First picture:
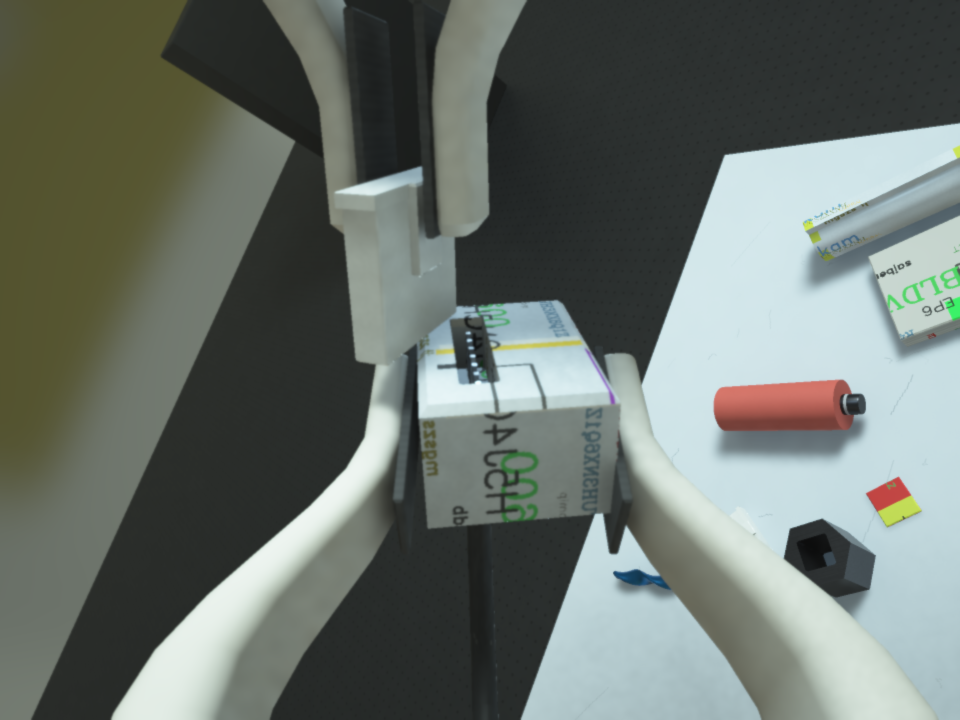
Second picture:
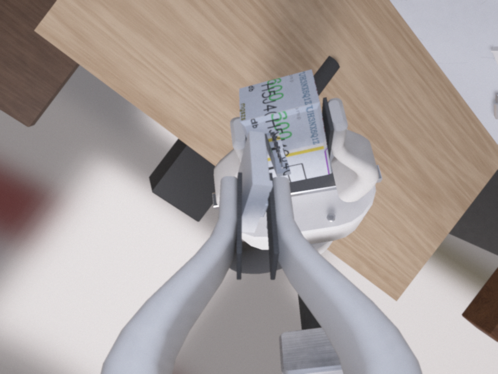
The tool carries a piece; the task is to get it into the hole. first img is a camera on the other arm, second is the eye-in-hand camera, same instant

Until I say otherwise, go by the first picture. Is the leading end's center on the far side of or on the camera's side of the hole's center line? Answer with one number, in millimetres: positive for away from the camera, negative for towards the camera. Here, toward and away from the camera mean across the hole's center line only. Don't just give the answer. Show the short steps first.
The first picture: leading end at (410, 335), hole at (472, 347)
The second picture: leading end at (249, 155), hole at (277, 155)
Let g be the gap along the axis, d the offset away from the first picture's camera, and s the offset to the right in the first picture
s ≈ -9.5 mm
In the first picture it looks 2.2 mm out along the axis: 0.91 g + 0.42 d + 0.02 s = 2.2
In the second picture it looks -1.1 mm out along the axis: 0.74 g - 0.67 d - 0.08 s = -1.1
Solving: g = 0.9 mm, d = 3.8 mm
So: 3.8
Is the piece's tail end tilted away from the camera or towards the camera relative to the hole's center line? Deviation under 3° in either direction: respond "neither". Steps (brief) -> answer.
If it were straight, the piece would be seen about 67° from end-on
It's seen about 68° from end-on
Its tail end leans 68 - 67 = 1° away from the camera, so its leading end points towards the camera
So: neither
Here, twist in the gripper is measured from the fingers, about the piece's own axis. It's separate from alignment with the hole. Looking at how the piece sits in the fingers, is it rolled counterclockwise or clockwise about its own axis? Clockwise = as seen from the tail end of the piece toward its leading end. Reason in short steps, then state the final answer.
Across its leading end, its midline runs from (395, 332) to (426, 337)
Square in the fingers, that would run from (393, 334) to (427, 336)
So it's rolled about 10° clockwise
So: clockwise
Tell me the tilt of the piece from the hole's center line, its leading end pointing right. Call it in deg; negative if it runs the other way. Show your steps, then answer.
Leading end at (410, 335)
20 mm back along its center line: (403, 207)
If it were straight, that would be at (400, 208)
The difference has a component of 2.7 px right
At about 6.91 px/mm, that's 2.7 / 6.91 = 0.4 mm
Its tail end leans asin(0.4 / 20) = 1° that way, so its leading end points left
So: -1
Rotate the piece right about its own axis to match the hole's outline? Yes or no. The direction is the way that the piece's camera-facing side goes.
yes
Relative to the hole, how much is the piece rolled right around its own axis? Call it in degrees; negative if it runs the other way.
-28
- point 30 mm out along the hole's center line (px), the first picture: (464, 144)
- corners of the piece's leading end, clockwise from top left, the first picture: (354, 361), (428, 309), (457, 312), (388, 367)
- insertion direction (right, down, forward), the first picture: [0.03, 0.91, 0.42]
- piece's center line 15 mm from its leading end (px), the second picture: (252, 188)
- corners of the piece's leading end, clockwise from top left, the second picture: (249, 130), (265, 132), (250, 178), (236, 176)
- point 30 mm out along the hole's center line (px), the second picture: (285, 226)
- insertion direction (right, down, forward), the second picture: [-0.03, -0.79, 0.62]
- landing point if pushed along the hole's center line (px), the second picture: (249, 154)
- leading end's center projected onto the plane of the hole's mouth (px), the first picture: (410, 340)
